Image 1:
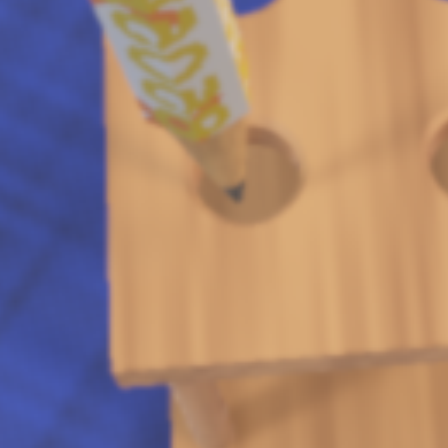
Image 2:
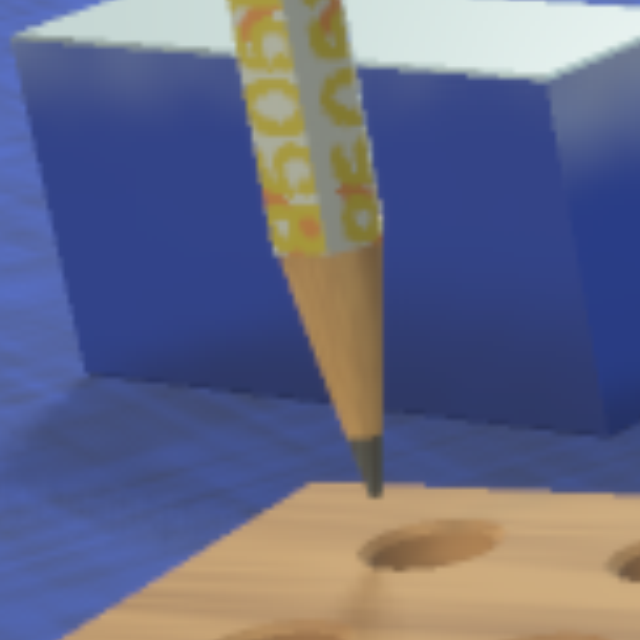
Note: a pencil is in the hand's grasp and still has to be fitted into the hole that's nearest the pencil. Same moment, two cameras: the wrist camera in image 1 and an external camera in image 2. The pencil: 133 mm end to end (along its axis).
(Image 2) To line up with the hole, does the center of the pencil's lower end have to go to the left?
No

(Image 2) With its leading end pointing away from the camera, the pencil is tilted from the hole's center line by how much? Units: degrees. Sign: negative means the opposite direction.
-2

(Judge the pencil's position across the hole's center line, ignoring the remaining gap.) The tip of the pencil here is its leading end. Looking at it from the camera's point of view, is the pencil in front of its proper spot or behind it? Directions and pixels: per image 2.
behind

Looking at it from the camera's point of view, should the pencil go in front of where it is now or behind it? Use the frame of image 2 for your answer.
front
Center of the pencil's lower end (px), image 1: (238,197)
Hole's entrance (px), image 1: (245,169)
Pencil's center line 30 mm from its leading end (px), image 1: (181,48)
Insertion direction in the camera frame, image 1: [-0.05, 0.32, 0.94]
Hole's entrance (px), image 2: (431,544)
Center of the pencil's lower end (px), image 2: (375,496)
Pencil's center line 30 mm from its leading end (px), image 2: (314,160)
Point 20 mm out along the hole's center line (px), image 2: (389,326)
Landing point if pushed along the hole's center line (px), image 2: (384,539)
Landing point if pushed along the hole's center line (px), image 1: (242,214)

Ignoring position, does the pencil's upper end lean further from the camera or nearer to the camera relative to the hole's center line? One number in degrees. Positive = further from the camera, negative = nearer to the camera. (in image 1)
0
